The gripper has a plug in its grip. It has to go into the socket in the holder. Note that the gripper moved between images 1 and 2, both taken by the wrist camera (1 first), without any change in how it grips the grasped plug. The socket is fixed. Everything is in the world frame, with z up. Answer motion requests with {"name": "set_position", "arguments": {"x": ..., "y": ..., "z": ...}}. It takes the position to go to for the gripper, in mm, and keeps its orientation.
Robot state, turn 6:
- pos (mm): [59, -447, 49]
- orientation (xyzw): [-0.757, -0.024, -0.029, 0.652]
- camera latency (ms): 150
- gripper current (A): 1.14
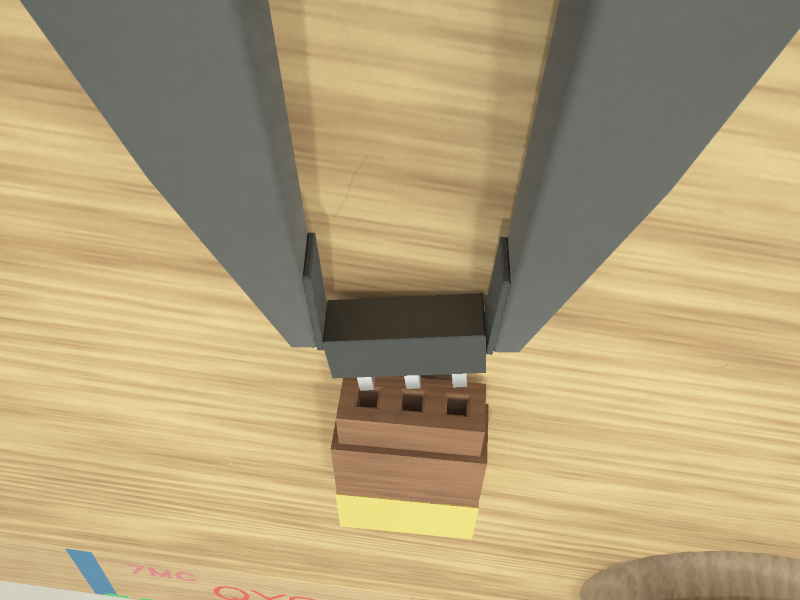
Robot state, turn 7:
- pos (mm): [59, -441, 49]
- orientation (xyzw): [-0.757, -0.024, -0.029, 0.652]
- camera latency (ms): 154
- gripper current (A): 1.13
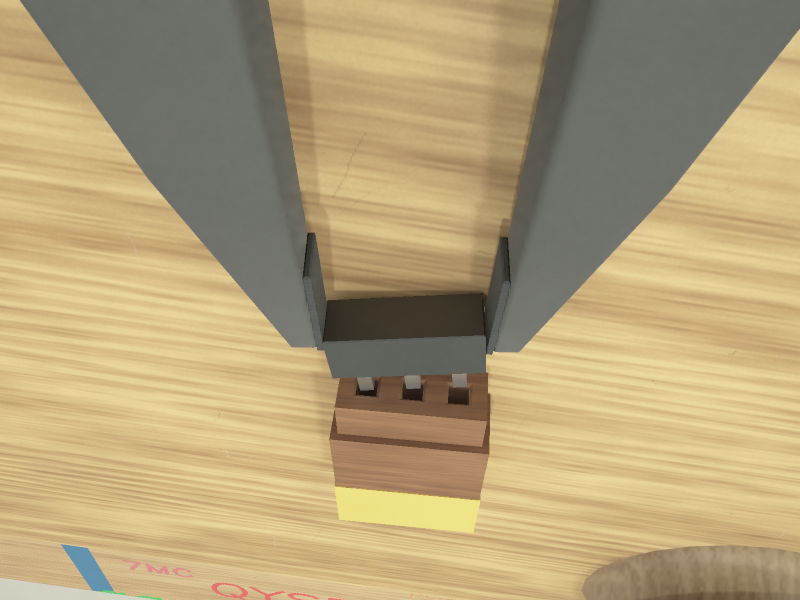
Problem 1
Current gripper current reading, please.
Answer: 1.13 A
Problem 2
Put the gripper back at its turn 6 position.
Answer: {"name": "set_position", "arguments": {"x": 59, "y": -447, "z": 49}}
